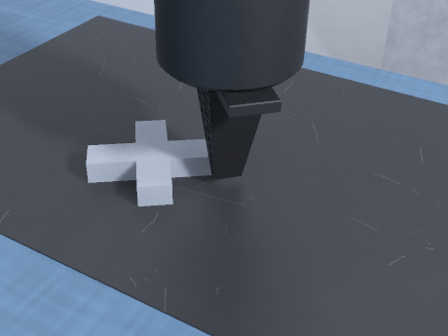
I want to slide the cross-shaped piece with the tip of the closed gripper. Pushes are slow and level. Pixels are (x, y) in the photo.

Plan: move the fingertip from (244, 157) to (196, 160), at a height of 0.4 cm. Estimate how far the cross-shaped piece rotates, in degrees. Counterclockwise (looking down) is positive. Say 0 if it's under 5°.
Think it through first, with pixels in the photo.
In the photo, it goes mostly left.
The center of mass is at (152, 160).
The push's line passes through the center of mass.
Pushing left, through the center of mass, slides it with almost no turn.
Answer: 0
